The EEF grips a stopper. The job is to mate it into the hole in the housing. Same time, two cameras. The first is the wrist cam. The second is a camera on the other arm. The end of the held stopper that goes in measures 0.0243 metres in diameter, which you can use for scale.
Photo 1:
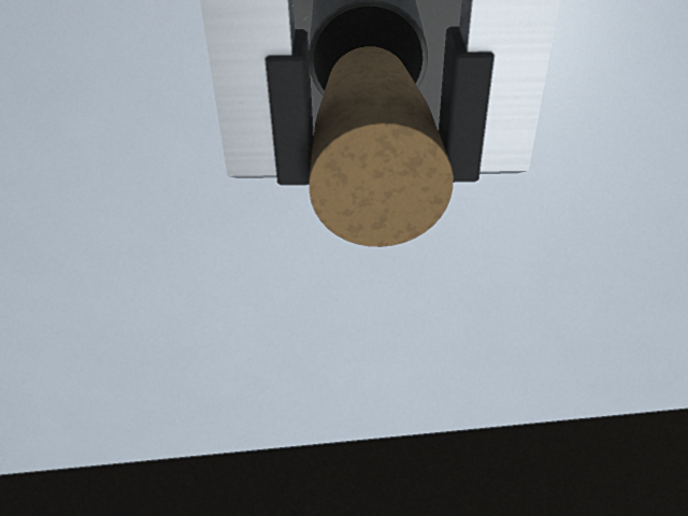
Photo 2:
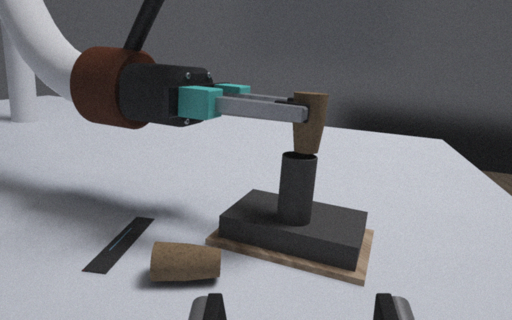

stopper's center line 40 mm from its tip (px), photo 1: [379, 176]

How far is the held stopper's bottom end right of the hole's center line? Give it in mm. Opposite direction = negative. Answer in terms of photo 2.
4.1

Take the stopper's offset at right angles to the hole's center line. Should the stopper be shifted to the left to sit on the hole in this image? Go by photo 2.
Yes
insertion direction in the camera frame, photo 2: [-0.07, 0.96, 0.25]
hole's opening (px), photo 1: [368, 61]
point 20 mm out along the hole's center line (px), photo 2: [302, 130]
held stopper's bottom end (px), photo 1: [368, 86]
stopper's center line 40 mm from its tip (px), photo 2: [310, 99]
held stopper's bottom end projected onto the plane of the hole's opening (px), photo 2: [305, 156]
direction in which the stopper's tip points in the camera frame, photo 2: [-0.06, 0.97, 0.23]
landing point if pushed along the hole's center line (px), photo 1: [368, 78]

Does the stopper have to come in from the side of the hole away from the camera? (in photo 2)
No

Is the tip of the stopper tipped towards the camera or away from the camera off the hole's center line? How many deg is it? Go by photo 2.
towards, 1°

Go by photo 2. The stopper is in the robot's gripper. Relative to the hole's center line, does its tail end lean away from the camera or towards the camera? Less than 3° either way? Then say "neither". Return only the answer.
neither
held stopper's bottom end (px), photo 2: [305, 151]
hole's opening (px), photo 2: [300, 155]

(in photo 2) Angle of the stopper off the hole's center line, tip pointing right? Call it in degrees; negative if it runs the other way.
1
